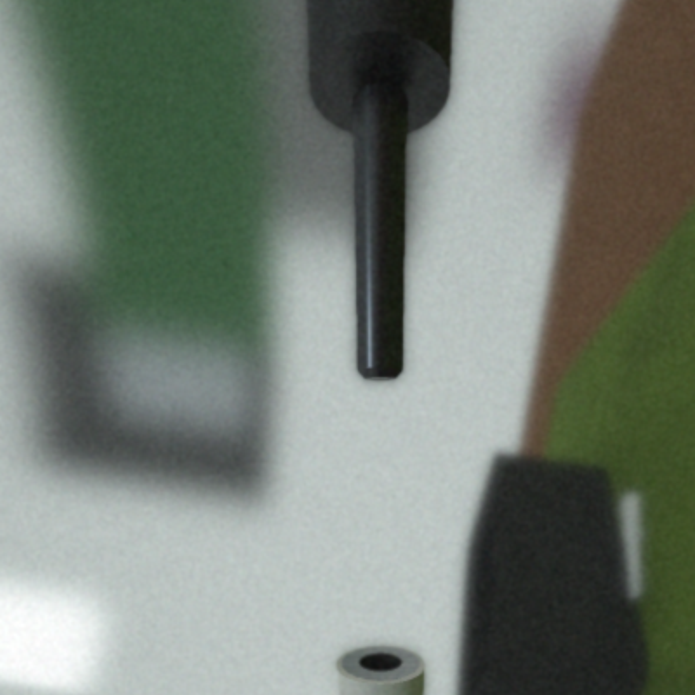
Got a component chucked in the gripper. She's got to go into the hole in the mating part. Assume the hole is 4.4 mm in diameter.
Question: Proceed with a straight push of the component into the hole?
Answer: Yes. It's lined up and straight, so push it straight in.
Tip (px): (380, 379)
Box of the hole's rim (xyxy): [358, 653, 402, 672]
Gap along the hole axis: 25.7 mm
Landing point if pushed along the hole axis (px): (380, 661)
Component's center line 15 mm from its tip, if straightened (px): (380, 148)
